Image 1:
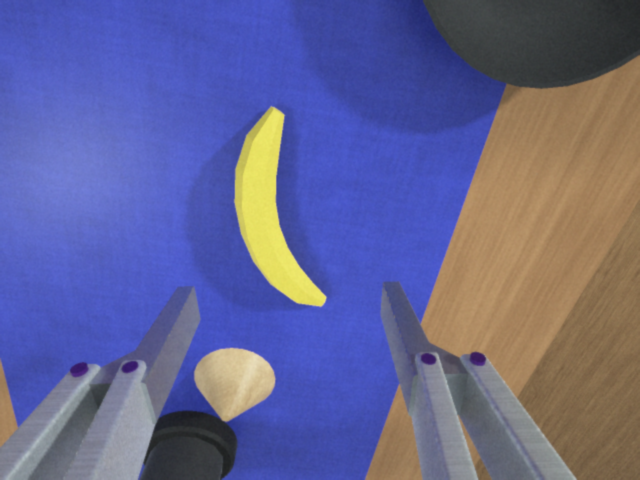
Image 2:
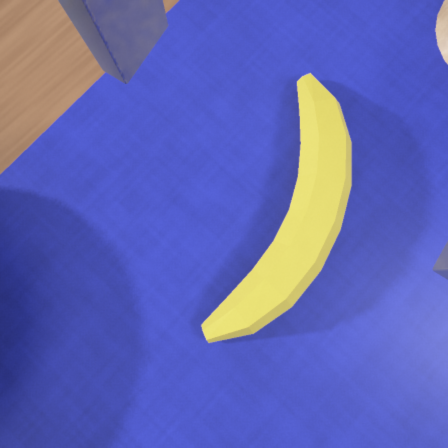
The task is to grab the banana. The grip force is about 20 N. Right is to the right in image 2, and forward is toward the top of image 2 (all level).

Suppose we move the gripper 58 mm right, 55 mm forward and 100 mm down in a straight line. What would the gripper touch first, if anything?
Nothing
